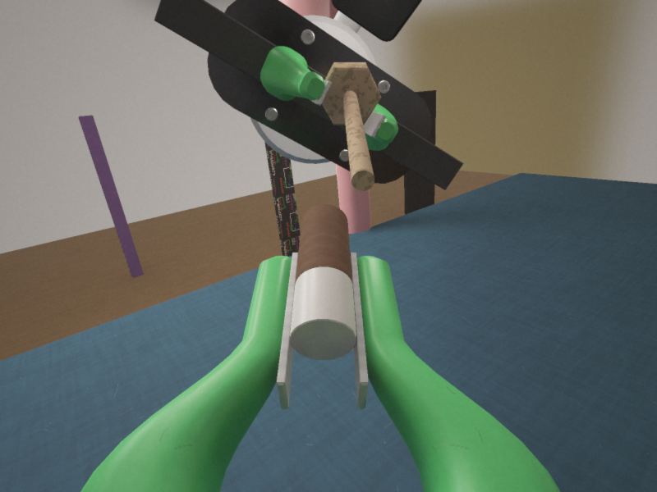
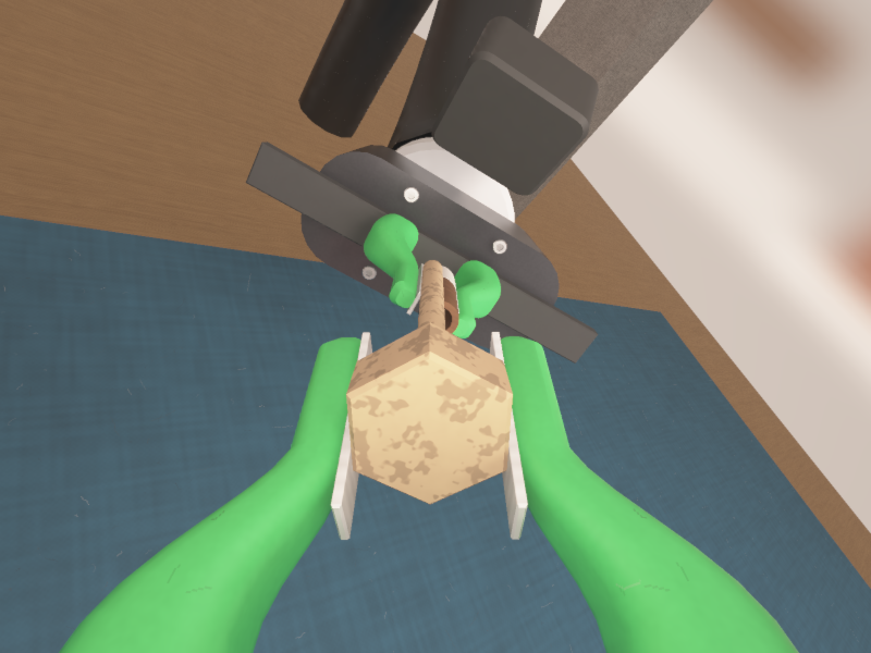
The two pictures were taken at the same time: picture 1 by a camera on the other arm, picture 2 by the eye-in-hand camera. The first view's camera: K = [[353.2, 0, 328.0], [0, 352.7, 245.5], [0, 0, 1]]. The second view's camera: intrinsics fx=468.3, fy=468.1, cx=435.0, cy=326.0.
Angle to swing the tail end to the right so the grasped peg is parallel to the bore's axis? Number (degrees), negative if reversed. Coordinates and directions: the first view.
0
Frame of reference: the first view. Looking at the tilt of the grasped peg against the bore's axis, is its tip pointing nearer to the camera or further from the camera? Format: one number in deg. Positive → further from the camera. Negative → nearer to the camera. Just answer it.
0
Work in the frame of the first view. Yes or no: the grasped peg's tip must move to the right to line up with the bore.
no
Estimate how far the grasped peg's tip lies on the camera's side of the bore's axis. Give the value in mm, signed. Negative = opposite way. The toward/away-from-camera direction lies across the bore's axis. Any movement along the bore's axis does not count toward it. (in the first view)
8.9
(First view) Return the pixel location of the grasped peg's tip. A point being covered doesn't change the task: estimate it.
x=363, y=180
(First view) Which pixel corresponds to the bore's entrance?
x=324, y=223
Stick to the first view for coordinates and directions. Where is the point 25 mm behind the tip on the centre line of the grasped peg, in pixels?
x=355, y=130
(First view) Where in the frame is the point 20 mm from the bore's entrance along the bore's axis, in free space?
x=325, y=176
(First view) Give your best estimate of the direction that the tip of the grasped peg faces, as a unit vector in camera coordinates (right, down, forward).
[0.00, 0.63, -0.78]
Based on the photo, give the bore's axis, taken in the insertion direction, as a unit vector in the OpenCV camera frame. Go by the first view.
[0.00, 0.63, -0.78]
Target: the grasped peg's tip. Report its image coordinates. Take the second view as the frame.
x=432, y=269
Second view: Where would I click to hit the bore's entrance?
x=438, y=319
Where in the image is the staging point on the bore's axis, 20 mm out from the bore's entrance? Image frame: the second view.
x=439, y=361
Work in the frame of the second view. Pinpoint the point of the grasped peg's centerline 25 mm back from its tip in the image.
x=431, y=312
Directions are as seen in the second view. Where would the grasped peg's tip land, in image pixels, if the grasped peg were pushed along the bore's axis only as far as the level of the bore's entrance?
x=432, y=269
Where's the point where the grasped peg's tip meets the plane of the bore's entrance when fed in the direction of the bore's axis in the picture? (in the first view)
x=363, y=181
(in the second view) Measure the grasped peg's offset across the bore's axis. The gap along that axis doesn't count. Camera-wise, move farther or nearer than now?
Farther
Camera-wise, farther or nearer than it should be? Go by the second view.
Nearer
